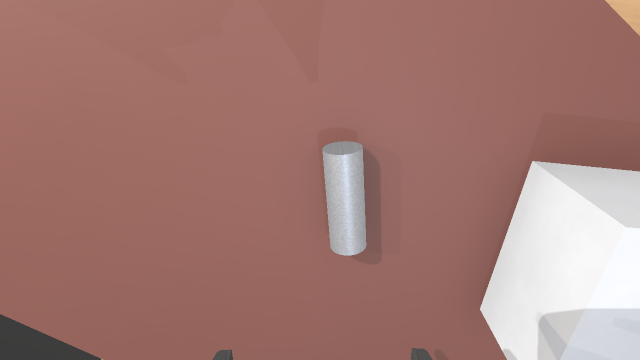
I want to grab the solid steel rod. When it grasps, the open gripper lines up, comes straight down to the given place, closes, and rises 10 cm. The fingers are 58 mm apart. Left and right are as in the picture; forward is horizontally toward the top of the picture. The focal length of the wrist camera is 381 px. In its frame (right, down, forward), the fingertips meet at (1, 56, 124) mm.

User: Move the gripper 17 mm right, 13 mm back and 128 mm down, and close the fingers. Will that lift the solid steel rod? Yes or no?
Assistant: No

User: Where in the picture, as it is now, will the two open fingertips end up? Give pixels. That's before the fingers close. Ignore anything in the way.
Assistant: (301, 205) and (391, 204)

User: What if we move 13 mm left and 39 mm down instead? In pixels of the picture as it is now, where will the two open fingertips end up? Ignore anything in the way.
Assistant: (219, 277) and (358, 276)

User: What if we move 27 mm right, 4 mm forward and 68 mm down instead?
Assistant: (317, 231) and (437, 230)

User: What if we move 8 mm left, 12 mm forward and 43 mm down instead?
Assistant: (231, 248) and (371, 246)
